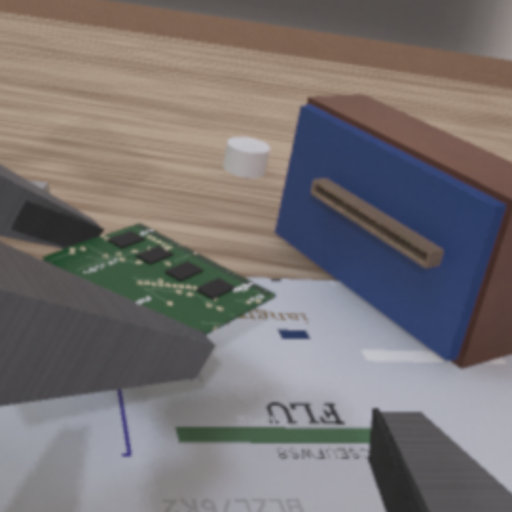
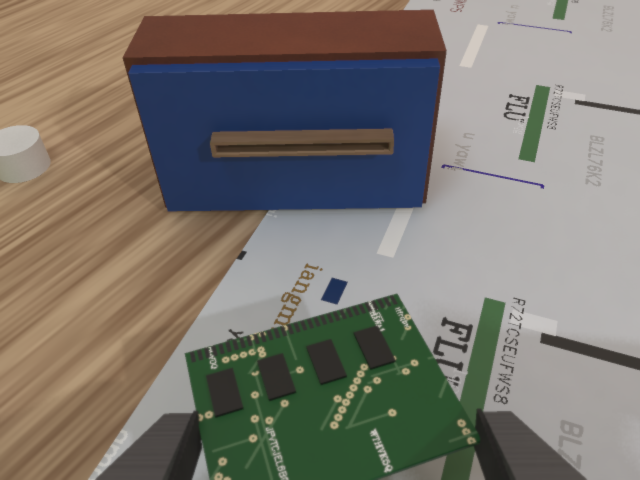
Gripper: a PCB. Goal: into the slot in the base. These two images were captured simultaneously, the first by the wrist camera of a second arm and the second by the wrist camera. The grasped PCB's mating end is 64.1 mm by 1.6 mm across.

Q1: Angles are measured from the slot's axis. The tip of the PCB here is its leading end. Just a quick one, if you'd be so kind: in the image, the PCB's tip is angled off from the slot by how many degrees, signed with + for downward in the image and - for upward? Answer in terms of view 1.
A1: -9.3°

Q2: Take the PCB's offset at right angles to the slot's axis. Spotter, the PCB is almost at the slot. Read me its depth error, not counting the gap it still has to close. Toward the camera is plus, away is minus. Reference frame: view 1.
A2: -2.9 mm

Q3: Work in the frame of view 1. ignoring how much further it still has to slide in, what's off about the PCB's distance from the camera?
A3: it's too far

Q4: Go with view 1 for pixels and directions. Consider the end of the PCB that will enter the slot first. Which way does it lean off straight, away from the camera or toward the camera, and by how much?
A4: Away from the camera, 16.7°

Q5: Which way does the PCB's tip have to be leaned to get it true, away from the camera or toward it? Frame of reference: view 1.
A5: Toward

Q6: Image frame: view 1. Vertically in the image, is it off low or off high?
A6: Low

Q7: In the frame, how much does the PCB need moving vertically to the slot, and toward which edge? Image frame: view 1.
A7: 4.7 mm, toward the top edge
